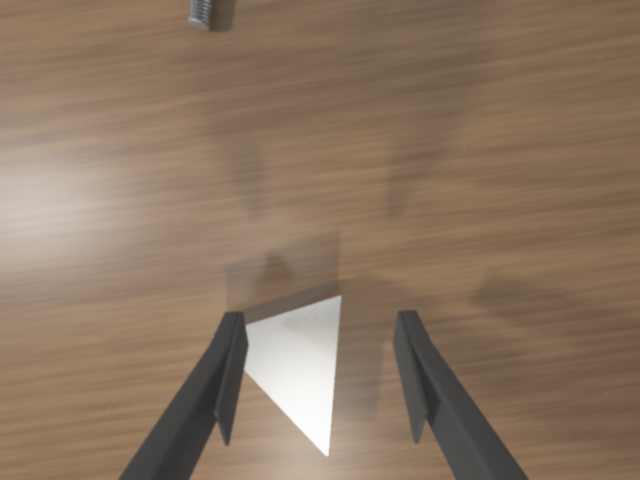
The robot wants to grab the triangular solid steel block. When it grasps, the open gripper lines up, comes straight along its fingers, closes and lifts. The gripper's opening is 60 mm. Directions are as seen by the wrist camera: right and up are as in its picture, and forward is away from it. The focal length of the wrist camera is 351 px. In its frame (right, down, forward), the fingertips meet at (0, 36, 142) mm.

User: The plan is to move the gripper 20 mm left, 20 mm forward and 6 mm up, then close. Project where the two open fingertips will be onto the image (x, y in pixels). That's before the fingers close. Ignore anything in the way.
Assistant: (211, 304) and (341, 303)

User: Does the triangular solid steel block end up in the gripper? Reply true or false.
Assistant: false

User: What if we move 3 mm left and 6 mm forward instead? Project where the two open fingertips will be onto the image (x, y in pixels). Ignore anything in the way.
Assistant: (241, 324) and (383, 323)

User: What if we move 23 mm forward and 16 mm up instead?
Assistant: (256, 282) and (384, 281)
